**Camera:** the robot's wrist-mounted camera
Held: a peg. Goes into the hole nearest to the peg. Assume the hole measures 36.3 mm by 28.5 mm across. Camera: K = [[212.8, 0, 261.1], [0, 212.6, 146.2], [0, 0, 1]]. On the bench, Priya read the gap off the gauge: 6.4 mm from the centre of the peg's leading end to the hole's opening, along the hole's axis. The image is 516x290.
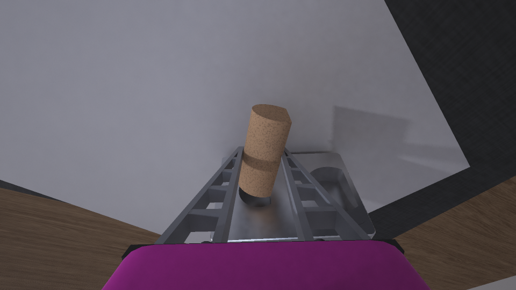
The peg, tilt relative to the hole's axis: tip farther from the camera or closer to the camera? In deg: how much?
12° closer

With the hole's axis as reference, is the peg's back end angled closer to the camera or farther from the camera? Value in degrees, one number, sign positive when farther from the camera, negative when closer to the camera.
12

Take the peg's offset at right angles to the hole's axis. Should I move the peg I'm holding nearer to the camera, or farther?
I should move it nearer.

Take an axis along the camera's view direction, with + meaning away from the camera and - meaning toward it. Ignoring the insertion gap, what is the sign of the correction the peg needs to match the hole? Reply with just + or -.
-

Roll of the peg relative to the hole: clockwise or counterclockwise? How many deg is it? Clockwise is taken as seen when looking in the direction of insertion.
1° clockwise
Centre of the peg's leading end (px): (258, 183)
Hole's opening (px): (258, 189)
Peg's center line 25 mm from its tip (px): (263, 159)
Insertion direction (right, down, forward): [0.01, 0.76, 0.65]
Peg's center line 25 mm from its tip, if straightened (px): (257, 163)
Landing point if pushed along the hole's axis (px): (258, 187)
